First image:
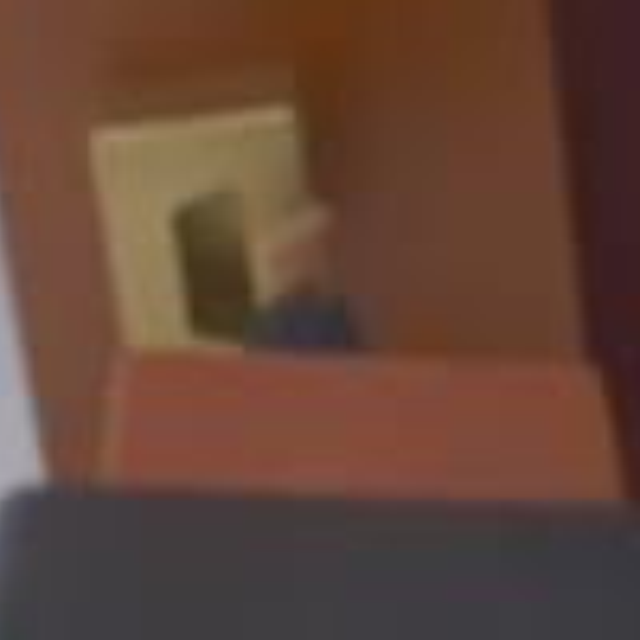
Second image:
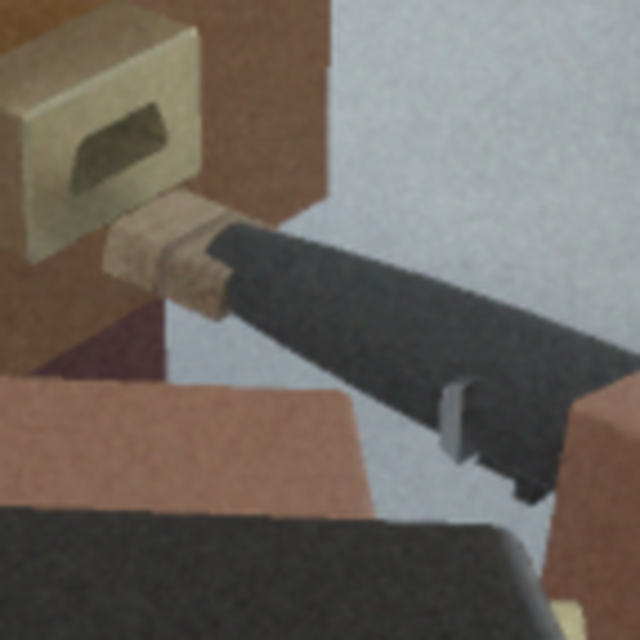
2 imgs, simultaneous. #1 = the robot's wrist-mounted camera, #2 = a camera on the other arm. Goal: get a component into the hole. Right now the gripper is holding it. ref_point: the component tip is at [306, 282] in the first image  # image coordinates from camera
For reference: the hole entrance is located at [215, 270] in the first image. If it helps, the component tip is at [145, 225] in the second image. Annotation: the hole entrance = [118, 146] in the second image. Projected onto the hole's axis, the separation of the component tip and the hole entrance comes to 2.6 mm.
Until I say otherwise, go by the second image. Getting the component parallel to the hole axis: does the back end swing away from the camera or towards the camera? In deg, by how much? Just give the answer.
0°

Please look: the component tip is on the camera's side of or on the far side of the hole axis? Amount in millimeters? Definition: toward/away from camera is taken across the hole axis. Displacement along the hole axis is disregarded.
Far side, 3 mm

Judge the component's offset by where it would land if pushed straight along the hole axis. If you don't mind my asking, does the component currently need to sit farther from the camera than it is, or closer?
closer

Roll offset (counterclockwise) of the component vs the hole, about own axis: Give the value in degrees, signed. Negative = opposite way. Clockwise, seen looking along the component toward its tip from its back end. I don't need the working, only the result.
-1

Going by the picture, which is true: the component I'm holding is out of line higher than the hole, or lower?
lower

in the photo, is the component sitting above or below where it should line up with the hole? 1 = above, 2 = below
2
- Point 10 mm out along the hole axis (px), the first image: [211, 342]
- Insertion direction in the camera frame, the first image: [-0.03, -0.45, 0.89]
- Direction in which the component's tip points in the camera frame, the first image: [-0.03, -0.45, 0.89]
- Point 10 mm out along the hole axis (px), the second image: [231, 194]
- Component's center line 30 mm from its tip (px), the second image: [504, 382]
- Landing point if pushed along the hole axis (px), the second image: [117, 213]
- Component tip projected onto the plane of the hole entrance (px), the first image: [306, 264]
